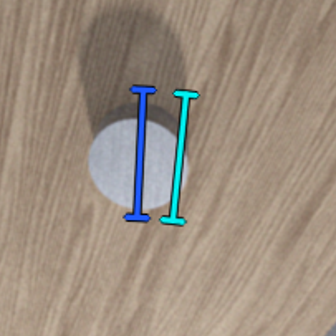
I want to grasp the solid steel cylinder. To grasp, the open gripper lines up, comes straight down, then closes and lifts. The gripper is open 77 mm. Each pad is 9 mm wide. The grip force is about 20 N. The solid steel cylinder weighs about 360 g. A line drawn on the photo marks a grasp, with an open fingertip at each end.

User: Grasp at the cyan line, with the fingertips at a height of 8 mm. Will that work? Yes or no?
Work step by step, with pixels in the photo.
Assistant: Open fingertips: [172, 220] and [186, 94]
Way in: clear.
The fingers overlap it by 14 mm from their tips.
They meet a corner or a slope.
That's too steep for friction to hold.
Answer: No
